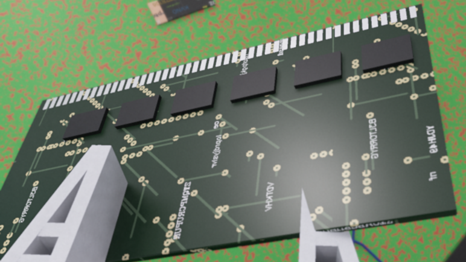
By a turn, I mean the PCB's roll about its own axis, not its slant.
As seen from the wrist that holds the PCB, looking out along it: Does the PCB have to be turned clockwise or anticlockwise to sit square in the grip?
clockwise
